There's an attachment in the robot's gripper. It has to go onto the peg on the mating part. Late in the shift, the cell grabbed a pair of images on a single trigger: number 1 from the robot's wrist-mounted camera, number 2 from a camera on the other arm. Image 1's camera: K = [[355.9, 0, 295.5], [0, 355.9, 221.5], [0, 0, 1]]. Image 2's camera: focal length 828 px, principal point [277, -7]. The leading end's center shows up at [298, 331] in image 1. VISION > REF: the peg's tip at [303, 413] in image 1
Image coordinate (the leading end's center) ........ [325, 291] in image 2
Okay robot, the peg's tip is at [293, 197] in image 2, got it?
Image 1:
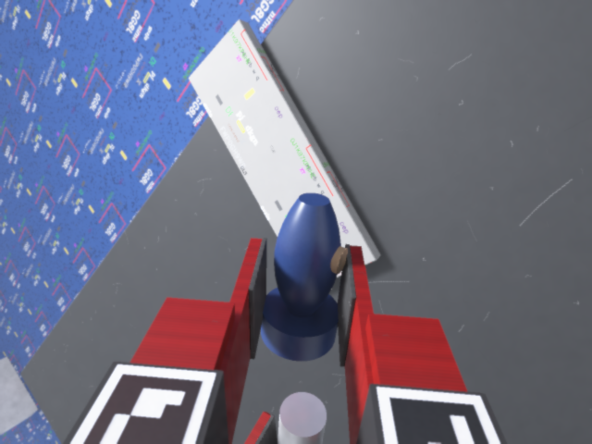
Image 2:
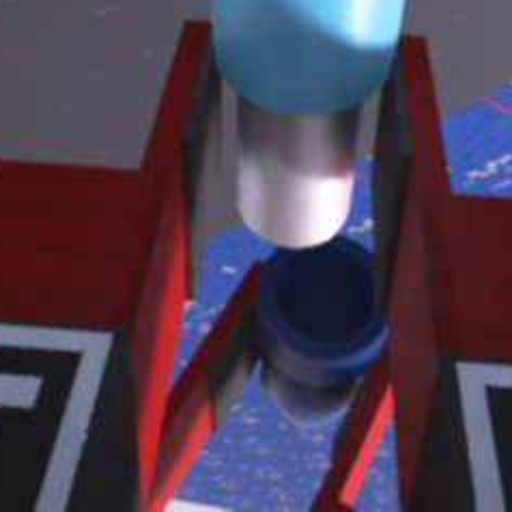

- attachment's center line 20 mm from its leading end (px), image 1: [304, 277]
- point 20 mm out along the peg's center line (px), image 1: [308, 371]
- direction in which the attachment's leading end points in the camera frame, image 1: [-0.09, 0.88, 0.47]
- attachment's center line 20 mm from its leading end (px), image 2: [316, 349]
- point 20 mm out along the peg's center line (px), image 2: [288, 277]
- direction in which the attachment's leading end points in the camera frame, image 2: [0.04, -0.75, -0.66]
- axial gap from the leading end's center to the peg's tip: 29.6 mm
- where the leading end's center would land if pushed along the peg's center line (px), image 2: [339, 178]
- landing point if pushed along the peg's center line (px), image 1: [292, 395]

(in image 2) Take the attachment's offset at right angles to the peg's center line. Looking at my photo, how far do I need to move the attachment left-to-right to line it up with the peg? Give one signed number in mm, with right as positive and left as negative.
-6.0 mm

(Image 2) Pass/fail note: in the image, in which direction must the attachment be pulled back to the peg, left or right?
Left

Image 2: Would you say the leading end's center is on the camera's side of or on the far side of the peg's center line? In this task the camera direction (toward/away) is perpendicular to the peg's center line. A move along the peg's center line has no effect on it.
far side

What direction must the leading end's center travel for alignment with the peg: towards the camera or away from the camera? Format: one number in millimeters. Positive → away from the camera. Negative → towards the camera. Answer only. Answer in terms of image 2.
-4.0

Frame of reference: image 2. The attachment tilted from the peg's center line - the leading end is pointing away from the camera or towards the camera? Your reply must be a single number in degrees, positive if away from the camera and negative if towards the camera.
-1
